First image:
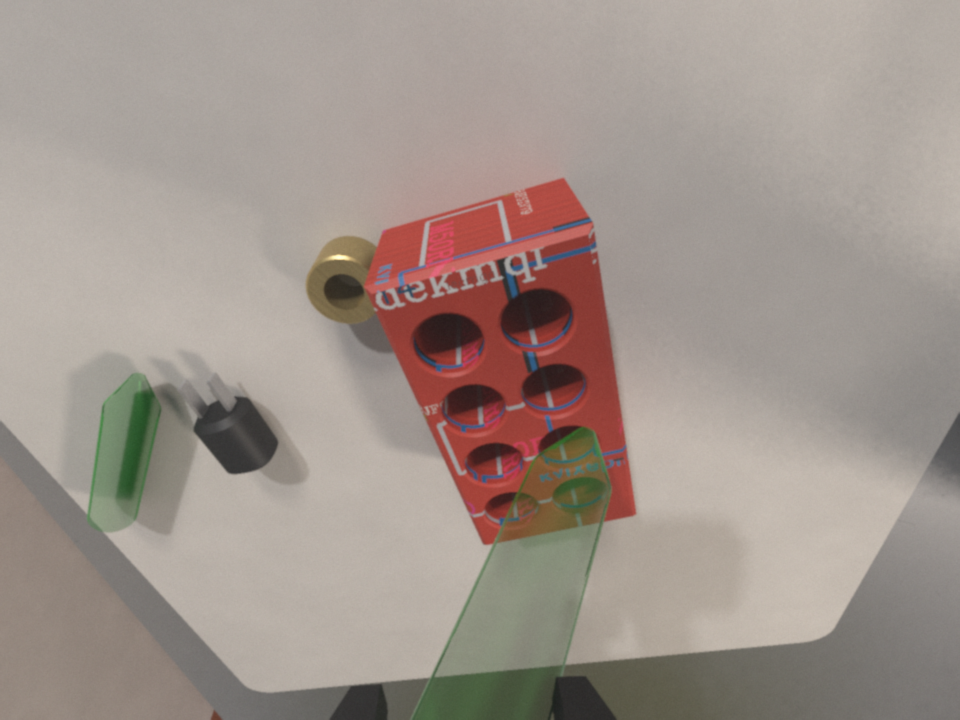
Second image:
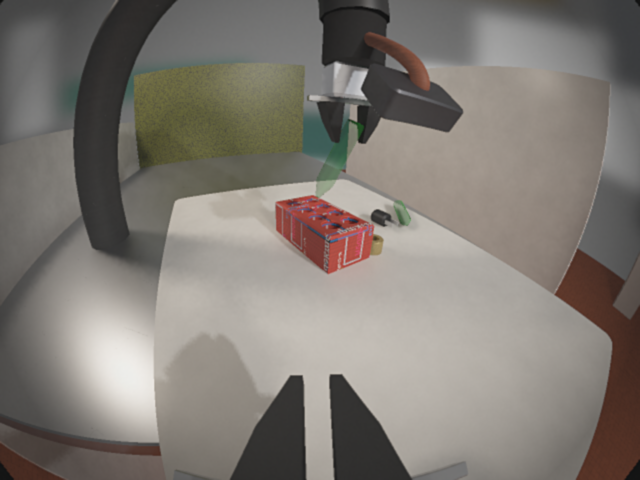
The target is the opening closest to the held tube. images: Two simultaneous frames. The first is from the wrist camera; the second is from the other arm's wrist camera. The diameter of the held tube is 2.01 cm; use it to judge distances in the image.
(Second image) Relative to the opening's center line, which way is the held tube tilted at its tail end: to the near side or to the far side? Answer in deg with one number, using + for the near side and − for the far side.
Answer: -8
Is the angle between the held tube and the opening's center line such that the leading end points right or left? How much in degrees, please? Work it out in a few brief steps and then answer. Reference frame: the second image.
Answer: Leading end at (317,197)
50 mm back along its center line: (338,157)
If it were straight, that would be at (319,152)
The difference has a component of 19.3 px right
At about 0.94 px/mm, that's 19.3 / 0.94 = 20.5 mm
Its tail end leans asin(20.5 / 50) = 24° that way, so its leading end points left
So: 24 deg left
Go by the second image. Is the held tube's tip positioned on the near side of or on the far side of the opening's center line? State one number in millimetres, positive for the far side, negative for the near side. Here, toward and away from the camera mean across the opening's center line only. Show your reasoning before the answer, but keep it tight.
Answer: The second image: leading end at (317,197), opening at (317,216)
The first image: leading end at (586,434), opening at (554,392)
Let g be the gap along the axis, d the offset away from the second image's camera, and s the offset to the right in the second image
s ≈ -1.0 mm
In the second image it looks 21.5 mm out along the axis: 0.92 g + 0.39 d = 21.5
In the first image it looks 5.5 mm across the axis (right is positive): -0.59 d - 0.81 s = 5.5
Solving: g = 26.7 mm, d = -7.9 mm
So: -7.9
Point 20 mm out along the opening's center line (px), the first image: (565,436)
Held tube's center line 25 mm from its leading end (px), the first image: (561,502)
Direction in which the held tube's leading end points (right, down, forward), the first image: [0.40, -0.51, 0.76]
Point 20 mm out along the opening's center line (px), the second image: (318,200)
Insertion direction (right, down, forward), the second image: [-0.04, 0.89, 0.45]
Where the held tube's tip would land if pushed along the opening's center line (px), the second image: (316,218)
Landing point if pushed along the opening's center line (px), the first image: (568,374)
